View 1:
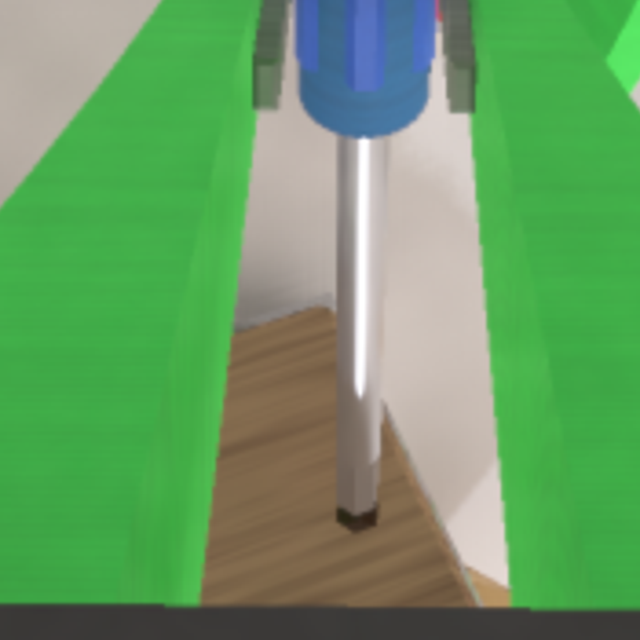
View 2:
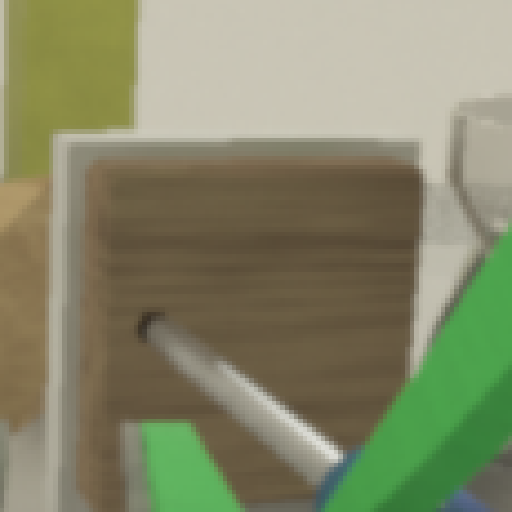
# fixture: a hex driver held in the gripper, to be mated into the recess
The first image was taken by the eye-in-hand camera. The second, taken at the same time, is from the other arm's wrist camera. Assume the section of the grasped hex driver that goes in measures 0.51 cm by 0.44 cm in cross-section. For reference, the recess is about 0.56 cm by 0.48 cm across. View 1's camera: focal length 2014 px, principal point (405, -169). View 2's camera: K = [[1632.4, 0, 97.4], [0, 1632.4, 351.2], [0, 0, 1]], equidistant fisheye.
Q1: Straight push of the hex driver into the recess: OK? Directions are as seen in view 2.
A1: Yes. It's lined up and straight, so push it straight in.
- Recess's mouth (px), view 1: (357, 512)
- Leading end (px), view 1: (357, 497)
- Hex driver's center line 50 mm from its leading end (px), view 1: (361, 221)
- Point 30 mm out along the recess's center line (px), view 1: (360, 359)
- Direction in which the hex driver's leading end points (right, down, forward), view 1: [-0.02, 0.76, 0.64]
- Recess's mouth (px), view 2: (153, 327)
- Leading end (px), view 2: (160, 332)
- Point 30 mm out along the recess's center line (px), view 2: (225, 385)
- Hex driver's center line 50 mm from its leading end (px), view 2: (296, 441)
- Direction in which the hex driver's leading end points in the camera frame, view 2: [-0.29, -0.27, 0.92]
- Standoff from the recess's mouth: 3.3 mm
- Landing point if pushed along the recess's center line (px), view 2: (153, 327)
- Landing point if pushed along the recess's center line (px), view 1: (356, 512)
